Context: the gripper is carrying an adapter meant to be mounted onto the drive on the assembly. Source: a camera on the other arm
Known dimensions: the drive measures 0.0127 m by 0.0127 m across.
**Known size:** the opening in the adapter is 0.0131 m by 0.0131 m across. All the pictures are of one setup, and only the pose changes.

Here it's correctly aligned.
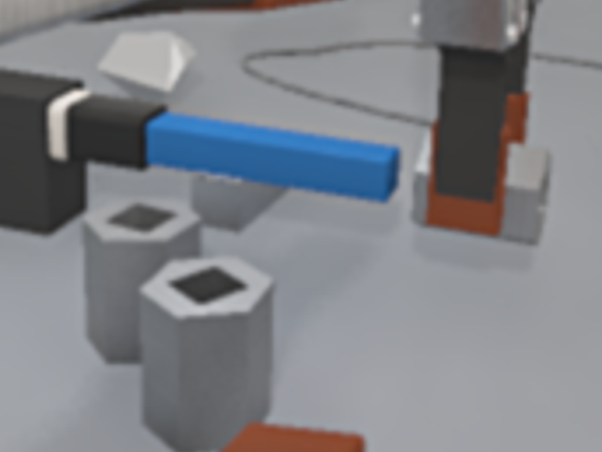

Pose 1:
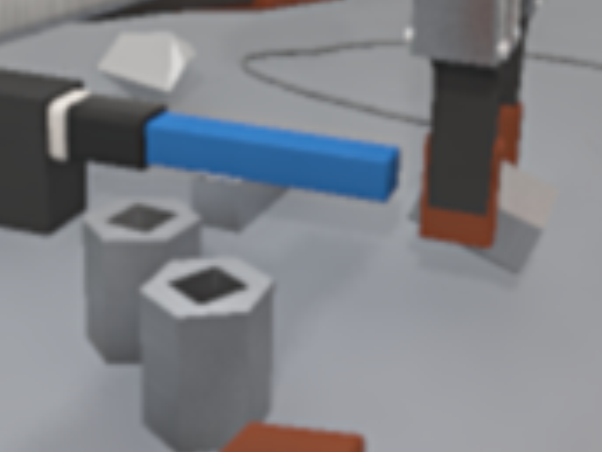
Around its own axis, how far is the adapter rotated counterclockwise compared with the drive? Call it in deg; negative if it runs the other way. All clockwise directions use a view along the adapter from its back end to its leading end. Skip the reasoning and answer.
0.0
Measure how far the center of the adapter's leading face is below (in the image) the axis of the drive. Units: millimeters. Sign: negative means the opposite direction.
-0.9
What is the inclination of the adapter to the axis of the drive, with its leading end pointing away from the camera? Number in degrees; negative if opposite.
-10.7
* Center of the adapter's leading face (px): (427, 176)
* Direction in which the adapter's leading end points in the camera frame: [-0.89, -0.44, 0.09]
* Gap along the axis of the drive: 9.6 mm
